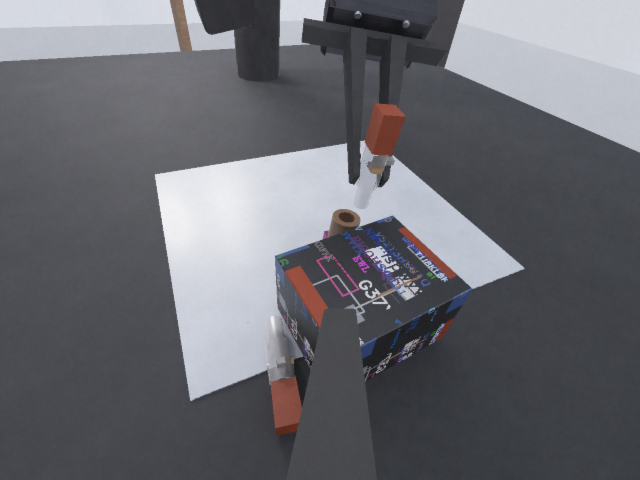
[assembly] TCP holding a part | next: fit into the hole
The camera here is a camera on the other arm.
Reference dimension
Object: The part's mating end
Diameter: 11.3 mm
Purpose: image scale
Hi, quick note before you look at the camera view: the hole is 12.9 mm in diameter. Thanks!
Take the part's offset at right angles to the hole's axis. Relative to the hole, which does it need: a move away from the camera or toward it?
away
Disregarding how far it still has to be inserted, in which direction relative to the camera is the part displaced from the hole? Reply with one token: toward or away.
toward
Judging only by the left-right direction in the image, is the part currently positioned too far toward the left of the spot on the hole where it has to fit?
No
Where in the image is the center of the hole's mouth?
(346, 217)
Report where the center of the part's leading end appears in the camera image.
(360, 204)
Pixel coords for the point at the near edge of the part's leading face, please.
(359, 208)
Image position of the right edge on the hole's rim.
(354, 219)
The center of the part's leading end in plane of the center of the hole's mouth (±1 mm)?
no
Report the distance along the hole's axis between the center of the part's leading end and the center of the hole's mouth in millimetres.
22 mm
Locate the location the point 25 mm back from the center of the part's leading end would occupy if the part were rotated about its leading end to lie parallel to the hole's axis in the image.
(369, 173)
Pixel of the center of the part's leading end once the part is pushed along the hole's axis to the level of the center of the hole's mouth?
(353, 227)
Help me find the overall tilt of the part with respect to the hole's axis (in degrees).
2
